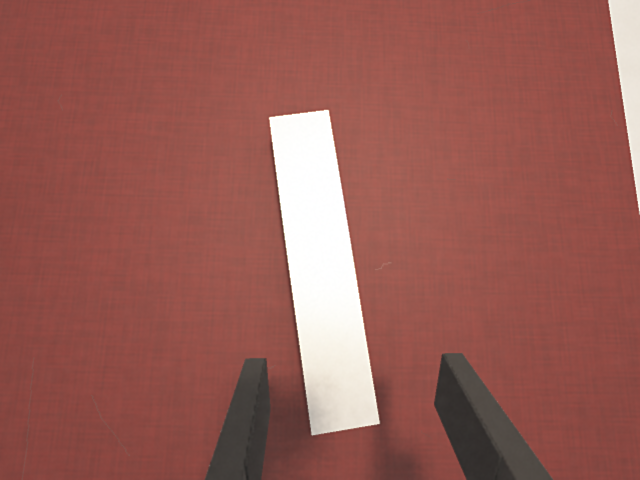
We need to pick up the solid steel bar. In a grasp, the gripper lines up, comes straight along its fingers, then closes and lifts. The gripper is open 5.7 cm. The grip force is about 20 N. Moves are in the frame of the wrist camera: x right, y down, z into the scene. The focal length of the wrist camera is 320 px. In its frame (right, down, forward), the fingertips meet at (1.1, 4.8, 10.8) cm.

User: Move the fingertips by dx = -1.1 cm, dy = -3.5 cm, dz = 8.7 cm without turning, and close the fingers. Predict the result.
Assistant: It's held firmly, and lifts cleanly.
